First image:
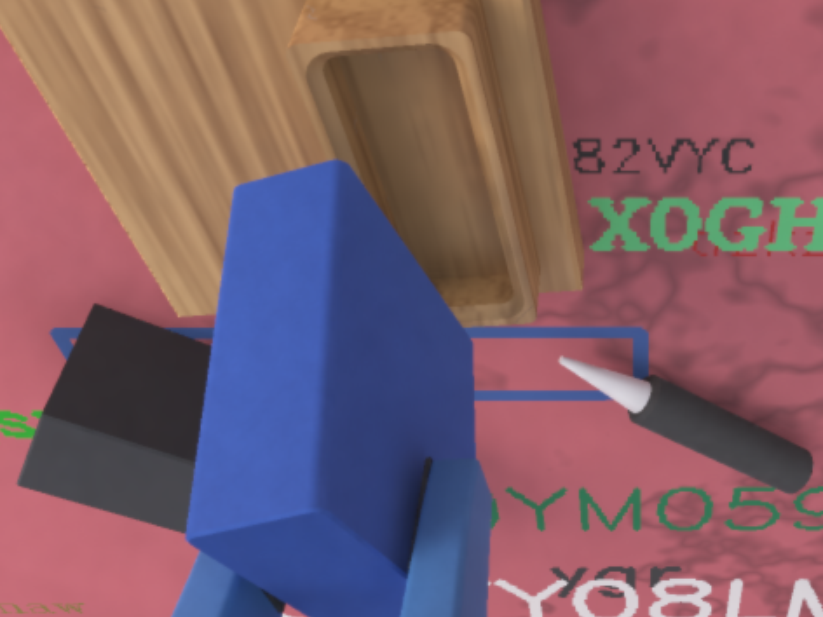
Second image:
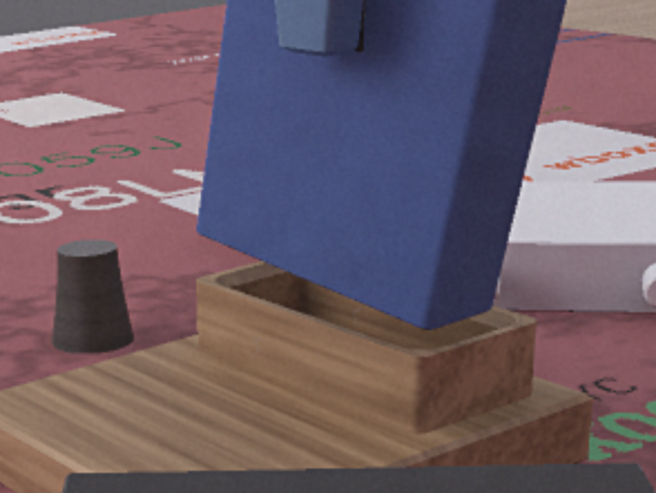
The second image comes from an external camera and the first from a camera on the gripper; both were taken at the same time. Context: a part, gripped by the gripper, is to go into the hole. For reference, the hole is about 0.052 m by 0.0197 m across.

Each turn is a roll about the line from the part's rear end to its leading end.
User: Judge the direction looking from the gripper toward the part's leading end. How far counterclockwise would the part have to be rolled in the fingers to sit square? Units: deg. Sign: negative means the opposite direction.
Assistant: -9
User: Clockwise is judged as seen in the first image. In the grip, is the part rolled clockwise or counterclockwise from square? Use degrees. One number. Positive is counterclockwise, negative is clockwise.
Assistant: 9
